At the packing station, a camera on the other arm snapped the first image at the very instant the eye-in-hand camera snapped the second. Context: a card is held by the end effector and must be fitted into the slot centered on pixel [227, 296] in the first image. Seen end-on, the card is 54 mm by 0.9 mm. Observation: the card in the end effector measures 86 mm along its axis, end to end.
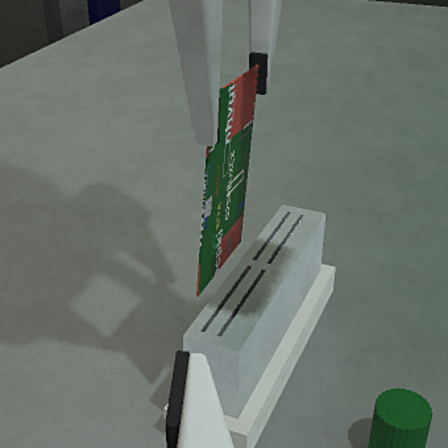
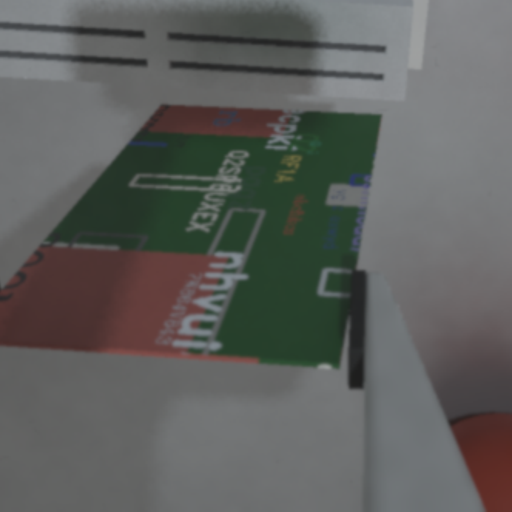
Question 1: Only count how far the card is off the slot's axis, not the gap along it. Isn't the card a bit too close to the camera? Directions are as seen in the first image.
No
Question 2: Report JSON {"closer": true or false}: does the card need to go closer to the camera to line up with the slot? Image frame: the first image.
{"closer": true}
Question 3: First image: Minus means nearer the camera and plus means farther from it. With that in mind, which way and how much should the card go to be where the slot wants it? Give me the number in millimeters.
-1.2 mm
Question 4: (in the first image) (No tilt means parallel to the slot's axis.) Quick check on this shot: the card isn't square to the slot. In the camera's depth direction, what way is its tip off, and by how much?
Toward the camera, 3°
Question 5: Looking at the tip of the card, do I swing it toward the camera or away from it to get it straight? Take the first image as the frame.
Away
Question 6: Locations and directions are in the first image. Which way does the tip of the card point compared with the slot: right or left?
Left
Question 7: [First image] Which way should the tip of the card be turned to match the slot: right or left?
Right
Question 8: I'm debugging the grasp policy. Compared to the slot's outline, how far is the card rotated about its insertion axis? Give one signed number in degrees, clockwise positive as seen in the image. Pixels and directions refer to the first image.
-3°
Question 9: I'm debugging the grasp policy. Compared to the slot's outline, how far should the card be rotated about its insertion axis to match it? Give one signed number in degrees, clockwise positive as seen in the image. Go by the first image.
3°
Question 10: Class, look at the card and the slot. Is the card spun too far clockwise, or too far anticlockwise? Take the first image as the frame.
anticlockwise
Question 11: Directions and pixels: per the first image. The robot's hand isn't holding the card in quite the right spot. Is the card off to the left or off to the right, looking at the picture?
It's off to the left.
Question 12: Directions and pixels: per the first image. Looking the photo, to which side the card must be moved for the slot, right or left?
Right
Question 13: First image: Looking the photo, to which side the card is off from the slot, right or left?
Left
